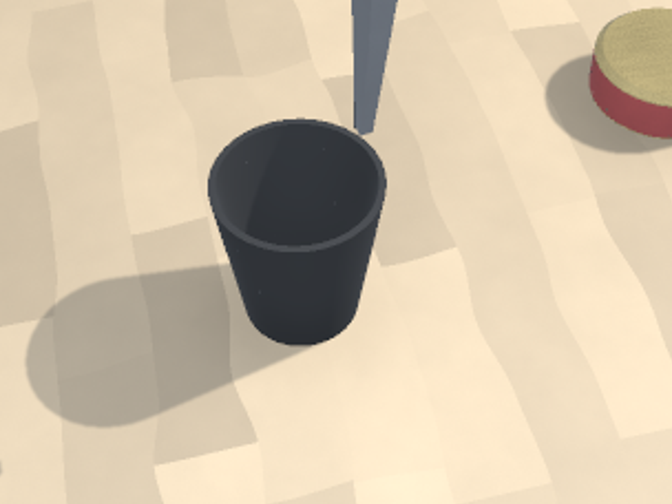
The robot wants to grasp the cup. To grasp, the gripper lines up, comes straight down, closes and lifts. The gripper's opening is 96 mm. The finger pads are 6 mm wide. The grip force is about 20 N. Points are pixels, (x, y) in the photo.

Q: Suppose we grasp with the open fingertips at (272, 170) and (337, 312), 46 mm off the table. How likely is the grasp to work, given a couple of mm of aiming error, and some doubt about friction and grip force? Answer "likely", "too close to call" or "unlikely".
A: likely
